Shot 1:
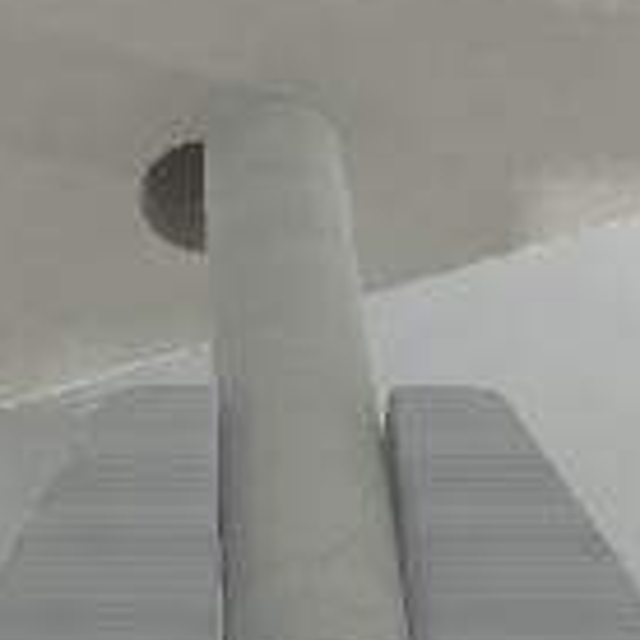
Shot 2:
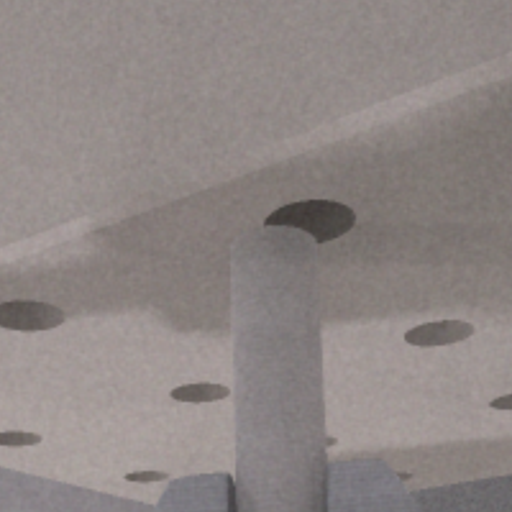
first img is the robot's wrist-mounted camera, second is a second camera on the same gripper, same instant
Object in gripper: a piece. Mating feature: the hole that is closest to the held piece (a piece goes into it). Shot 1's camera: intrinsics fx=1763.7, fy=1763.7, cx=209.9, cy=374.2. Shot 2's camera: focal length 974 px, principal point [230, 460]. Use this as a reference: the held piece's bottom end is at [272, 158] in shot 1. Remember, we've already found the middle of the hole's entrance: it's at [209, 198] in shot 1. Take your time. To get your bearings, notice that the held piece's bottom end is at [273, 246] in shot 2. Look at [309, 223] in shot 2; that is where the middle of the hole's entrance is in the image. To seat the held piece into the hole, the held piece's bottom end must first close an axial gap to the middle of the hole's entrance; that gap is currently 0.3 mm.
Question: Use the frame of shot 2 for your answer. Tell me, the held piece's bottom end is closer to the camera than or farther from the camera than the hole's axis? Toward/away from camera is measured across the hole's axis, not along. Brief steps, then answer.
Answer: Shot 2: leading end at [273, 246], hole at [309, 223]
Shot 1: leading end at [272, 158], hole at [209, 198]
Let g be the gap along the axis, d the offset away from shot 2's camera, and s the offset to the right in shot 2
s ≈ -3.2 mm
In shot 2 it looks 1.7 mm out along the axis: 0.89 g + 0.46 d + 0.01 s = 1.7
In shot 1 it looks -2.2 mm out along the axis: 0.59 g - 0.81 d - 0.06 s = -2.2
Solving: g = 0.3 mm, d = 3.2 mm
=> farther

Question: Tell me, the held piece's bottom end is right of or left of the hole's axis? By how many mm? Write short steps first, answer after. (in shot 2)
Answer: Leading end at [273, 246], hole at [309, 223]
Gap along the axis ≈ 0.3 mm
Pushed straight in, it lands at [273, 243]
Its miss has a component of 37.6 px left
Scale that way ≈ 11.71 px/mm
Offset = 37.6 / 11.71 = 3.2 mm
=> left, 3.2 mm

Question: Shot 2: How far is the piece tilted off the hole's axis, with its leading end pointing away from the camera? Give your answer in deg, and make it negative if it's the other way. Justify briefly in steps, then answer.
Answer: Leading end at [273, 246]
20 mm back along its center line: [281, 468]
If it were straight, that would be at [289, 468]
The difference has a component of 1.3 px closer to the camera
At about 2.89 px/mm, that's 1.3 / 2.89 = 0.4 mm
Its back end leans asin(0.4 / 20) = 1° that way, so its leading end points farther from the camera
=> 1

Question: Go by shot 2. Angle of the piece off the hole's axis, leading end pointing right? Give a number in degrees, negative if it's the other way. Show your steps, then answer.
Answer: Leading end at [273, 246]
20 mm back along its center line: [281, 468]
If it were straight, that would be at [289, 468]
The difference has a component of 7.4 px left
At about 12.2 px/mm, that's 7.4 / 12.2 = 0.6 mm
Its back end leans asin(0.6 / 20) = 2° that way, so its leading end points right
=> 2
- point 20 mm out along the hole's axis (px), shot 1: [208, 447]
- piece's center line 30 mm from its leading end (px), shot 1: [310, 580]
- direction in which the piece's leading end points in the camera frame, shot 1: [-0.03, -0.68, 0.73]
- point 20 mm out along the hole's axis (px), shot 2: [328, 453]
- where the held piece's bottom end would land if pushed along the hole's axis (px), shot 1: [272, 155]

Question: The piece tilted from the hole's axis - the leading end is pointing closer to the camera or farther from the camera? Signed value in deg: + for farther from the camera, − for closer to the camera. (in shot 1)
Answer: -1

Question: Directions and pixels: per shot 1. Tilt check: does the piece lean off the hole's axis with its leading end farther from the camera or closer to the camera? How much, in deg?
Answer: closer, 1°
